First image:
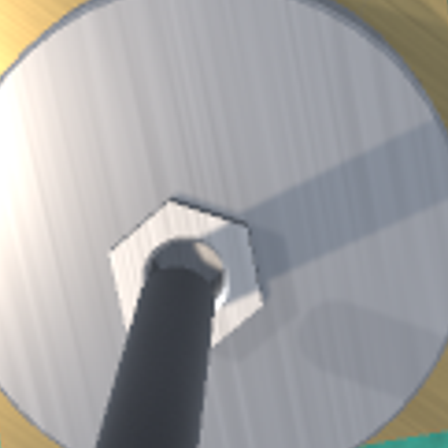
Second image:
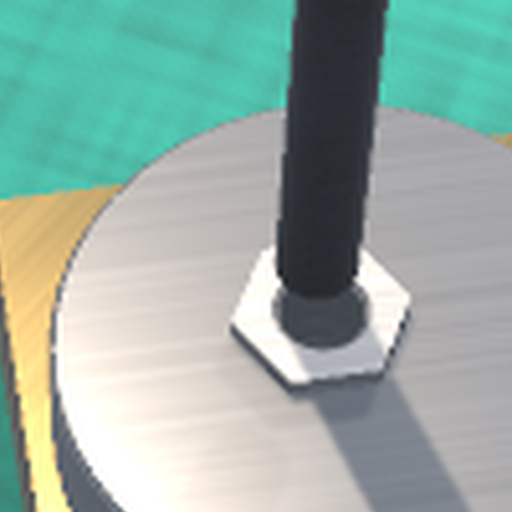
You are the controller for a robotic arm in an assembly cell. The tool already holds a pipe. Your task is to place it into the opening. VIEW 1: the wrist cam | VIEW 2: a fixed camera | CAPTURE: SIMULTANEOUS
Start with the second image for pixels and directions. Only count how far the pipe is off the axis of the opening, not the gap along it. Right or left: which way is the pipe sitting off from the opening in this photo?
left
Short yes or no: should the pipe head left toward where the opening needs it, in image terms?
No
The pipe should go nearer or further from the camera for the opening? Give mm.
Nearer, 0.8 mm.
